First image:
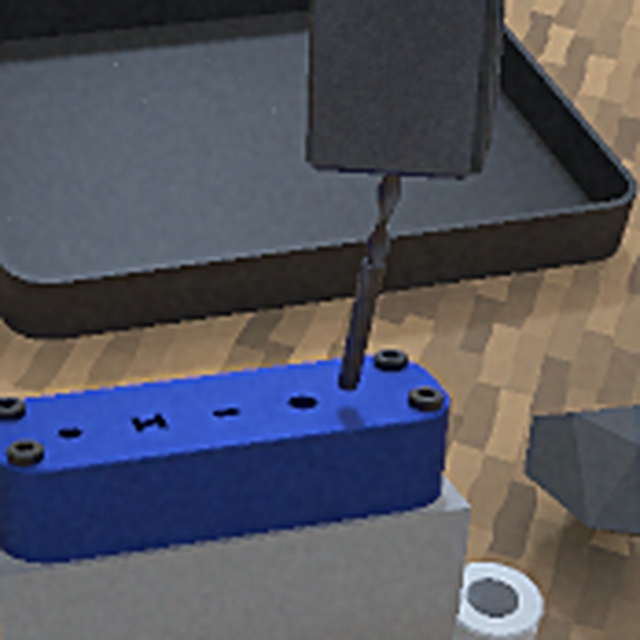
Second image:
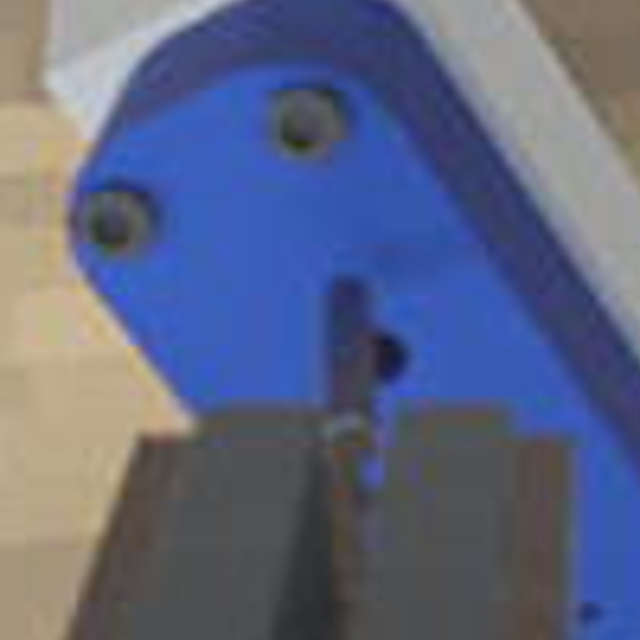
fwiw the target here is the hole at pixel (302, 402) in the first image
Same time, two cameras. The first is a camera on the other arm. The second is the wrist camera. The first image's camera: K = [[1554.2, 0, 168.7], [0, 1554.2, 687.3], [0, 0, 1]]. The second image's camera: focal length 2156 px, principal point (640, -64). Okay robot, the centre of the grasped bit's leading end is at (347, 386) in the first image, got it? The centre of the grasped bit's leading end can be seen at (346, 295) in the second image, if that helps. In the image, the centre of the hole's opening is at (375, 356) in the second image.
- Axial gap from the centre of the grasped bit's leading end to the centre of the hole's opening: 3.0 mm
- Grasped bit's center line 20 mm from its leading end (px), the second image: (349, 419)
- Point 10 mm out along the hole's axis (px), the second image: (359, 436)
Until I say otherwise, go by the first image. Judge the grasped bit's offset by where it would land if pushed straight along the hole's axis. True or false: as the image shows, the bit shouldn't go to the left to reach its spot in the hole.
False
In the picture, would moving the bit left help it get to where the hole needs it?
Yes
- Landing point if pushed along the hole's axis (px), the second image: (352, 274)
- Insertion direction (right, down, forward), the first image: [0.02, 0.81, 0.59]
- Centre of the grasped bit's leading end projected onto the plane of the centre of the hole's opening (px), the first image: (346, 403)
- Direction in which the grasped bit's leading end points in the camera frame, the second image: [-0.14, -0.24, 0.96]
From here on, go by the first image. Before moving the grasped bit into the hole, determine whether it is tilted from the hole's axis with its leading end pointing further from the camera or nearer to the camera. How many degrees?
9 degrees further
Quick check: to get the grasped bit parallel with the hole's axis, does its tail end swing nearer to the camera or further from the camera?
Further
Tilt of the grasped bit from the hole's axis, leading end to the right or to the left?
Left
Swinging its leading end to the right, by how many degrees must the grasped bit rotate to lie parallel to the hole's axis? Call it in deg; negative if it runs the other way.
7
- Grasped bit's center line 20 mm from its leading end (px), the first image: (369, 281)
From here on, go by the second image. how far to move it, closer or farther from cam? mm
farther, 6.7 mm
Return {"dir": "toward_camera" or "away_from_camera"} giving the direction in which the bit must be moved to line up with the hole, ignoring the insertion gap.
{"dir": "away_from_camera"}
